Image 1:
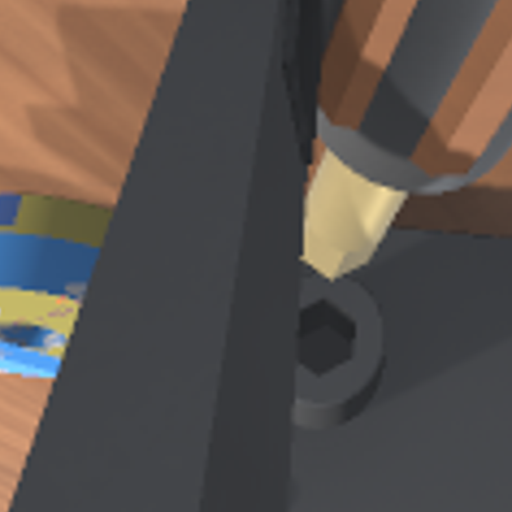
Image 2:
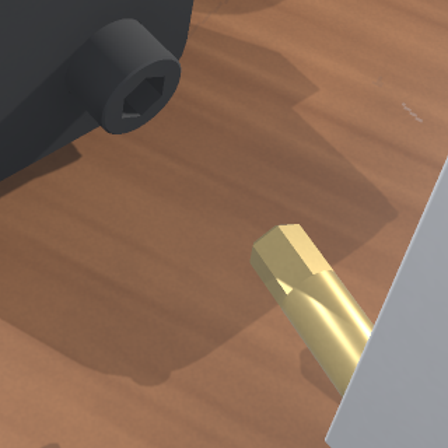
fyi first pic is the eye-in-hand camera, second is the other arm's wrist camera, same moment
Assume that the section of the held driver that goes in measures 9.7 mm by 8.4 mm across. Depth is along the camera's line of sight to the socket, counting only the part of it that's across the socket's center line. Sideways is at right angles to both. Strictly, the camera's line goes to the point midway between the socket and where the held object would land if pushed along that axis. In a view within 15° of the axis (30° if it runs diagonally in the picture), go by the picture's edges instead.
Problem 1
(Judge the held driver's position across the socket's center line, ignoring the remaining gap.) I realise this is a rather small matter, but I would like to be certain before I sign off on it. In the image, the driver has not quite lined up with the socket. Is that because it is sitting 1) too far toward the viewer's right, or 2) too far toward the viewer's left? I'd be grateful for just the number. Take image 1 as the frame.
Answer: 1
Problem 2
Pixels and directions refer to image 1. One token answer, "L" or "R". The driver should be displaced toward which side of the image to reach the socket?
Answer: L
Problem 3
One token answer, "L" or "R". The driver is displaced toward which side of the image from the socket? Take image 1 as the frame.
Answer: R
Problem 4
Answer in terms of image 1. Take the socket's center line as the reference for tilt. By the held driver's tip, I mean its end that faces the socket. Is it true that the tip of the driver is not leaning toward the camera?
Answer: Yes
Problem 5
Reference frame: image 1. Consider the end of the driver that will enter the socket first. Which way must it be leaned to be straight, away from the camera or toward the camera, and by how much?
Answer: Toward the camera, 2°
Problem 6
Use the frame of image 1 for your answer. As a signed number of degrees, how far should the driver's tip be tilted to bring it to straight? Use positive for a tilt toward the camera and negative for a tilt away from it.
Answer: +2°
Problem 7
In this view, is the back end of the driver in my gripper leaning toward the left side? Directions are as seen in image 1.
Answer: No
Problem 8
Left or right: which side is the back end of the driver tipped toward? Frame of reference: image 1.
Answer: Right
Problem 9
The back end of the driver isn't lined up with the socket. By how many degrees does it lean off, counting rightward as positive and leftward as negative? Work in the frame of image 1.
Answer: +10°
